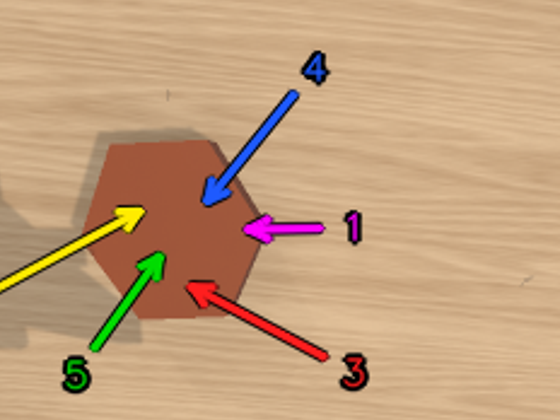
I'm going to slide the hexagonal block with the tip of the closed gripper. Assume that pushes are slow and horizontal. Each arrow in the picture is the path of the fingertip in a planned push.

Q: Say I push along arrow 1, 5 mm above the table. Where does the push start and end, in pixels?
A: From [320, 228] to [248, 229]

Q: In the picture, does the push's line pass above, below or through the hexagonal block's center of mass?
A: Through it

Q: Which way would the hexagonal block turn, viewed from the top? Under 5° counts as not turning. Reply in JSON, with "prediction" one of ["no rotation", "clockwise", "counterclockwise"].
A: {"prediction": "no rotation"}
